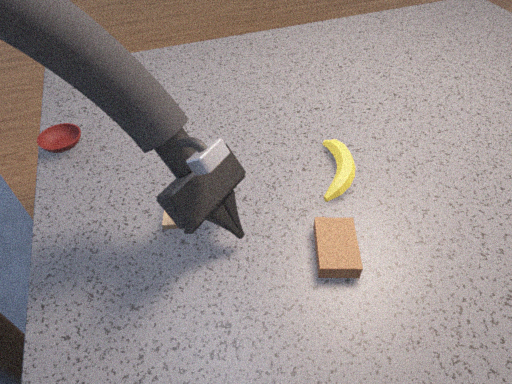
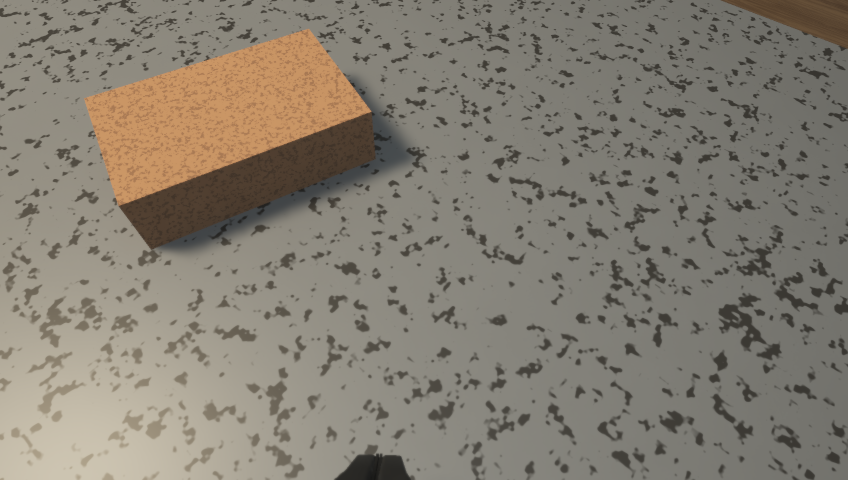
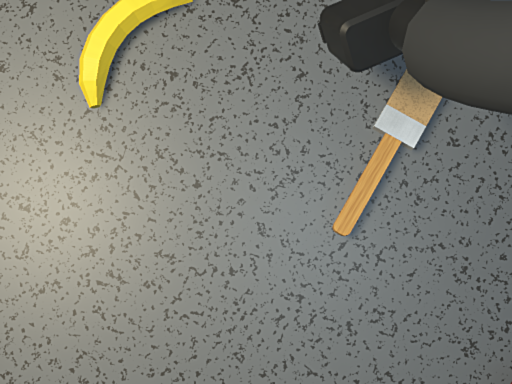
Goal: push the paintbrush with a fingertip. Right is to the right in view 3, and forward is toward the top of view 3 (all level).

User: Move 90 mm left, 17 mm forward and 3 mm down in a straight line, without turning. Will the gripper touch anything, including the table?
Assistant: No.
